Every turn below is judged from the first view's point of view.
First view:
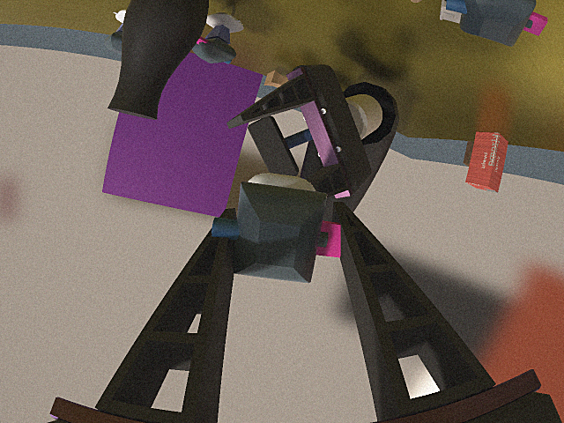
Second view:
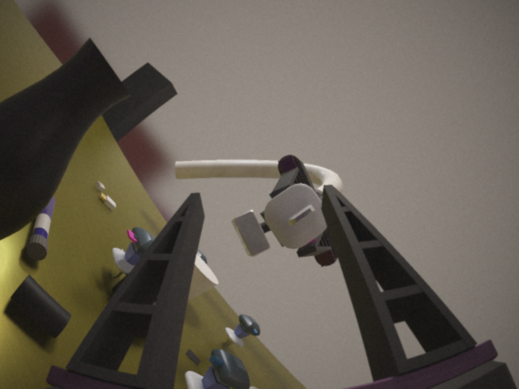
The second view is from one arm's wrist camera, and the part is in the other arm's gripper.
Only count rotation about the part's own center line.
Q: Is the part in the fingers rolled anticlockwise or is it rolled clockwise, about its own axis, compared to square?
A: Clockwise

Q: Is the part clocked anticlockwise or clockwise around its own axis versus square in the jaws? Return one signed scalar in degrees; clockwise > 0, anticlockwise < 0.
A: +11

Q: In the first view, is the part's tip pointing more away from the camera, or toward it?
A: Away
